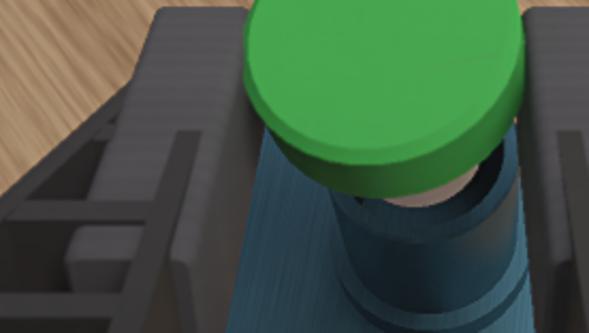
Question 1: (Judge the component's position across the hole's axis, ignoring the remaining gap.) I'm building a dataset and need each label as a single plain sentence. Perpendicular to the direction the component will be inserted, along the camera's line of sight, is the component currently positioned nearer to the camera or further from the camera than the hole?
It is positioned nearer to the camera.
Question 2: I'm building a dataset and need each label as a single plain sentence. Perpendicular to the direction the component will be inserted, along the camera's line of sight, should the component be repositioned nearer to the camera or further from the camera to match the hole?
It should be repositioned further from the camera.
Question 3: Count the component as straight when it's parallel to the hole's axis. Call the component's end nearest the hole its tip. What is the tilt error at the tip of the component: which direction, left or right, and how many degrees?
Right, 6°
